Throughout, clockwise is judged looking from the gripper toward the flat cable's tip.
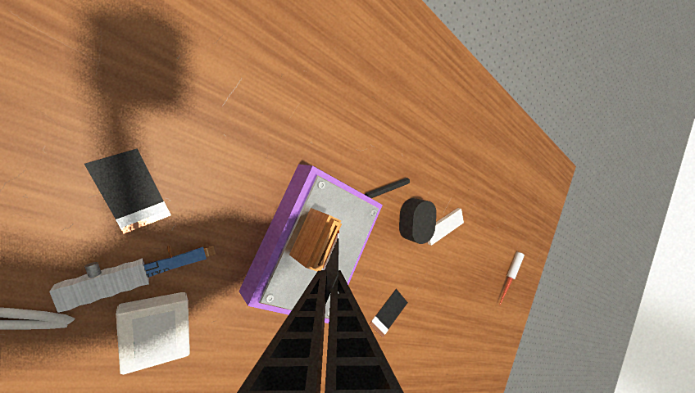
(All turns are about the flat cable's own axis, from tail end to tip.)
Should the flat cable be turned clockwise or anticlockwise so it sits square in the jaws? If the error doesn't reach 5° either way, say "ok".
Anticlockwise
